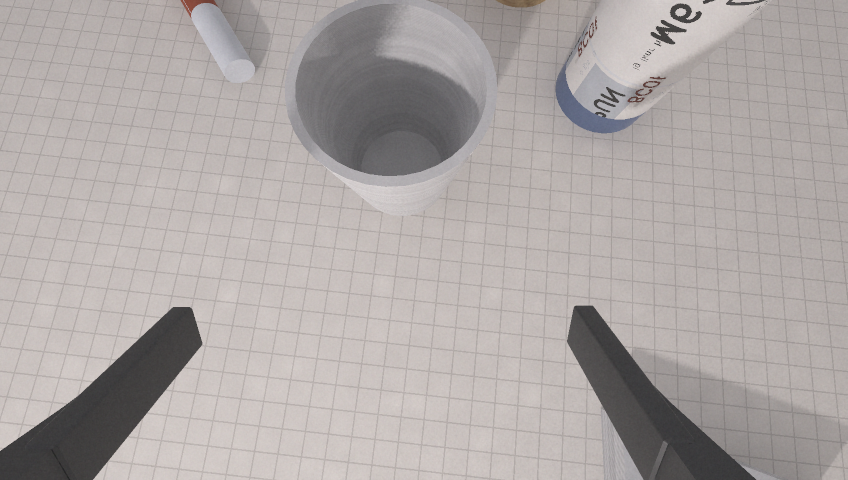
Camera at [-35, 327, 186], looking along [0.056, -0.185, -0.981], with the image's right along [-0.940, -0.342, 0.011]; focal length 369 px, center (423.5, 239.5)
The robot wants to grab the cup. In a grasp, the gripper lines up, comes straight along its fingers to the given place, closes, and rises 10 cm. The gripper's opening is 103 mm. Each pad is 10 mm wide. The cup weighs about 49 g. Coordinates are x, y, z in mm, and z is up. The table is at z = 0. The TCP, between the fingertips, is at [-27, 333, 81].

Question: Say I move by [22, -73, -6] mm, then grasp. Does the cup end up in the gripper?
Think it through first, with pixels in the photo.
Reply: Open fingertips: [247, 89] and [556, 90]
Their height above the table: 75 mm
Way in: clear.
The fingers overlap it by 4 mm from their tips.
Width at the pads: 69 mm
Once gripped, the pads press on it about 5° from head-on.
Weight: about 49 g
Center of mass: [398, 140]
The pads can hold that.
Answer: Yes.
